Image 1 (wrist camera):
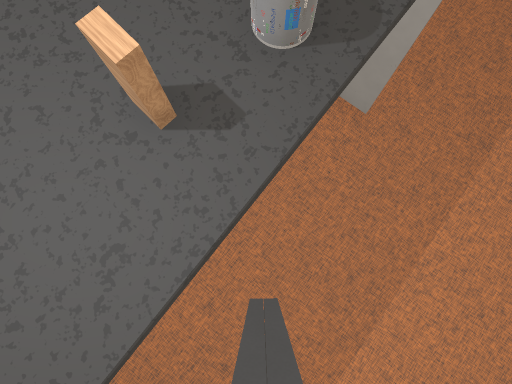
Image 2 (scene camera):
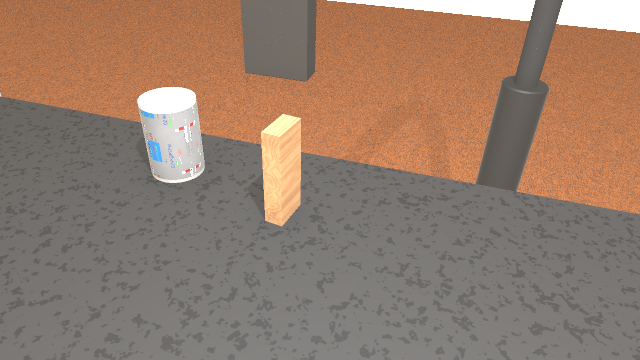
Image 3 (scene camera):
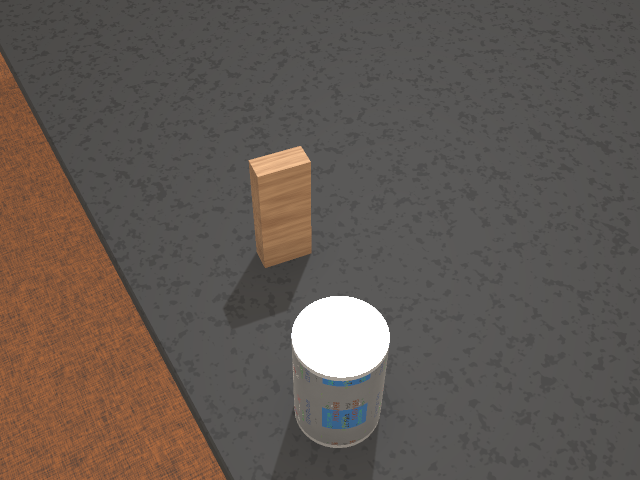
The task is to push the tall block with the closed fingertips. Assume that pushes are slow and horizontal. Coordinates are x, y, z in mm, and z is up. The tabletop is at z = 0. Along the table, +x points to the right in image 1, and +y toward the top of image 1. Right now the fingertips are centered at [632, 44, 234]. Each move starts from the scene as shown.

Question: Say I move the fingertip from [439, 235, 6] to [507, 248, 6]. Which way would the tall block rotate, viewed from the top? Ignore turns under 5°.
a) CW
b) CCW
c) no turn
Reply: a

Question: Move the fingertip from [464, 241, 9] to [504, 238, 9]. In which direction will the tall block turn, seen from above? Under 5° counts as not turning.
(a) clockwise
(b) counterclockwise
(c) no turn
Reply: a

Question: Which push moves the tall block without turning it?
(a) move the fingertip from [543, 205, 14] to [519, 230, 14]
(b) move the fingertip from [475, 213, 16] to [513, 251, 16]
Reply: (a)

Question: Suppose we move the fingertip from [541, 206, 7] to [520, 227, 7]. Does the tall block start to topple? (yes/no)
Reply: no

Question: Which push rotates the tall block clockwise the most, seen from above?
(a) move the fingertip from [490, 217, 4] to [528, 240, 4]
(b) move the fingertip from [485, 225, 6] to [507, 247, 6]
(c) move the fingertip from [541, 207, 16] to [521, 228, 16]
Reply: (b)
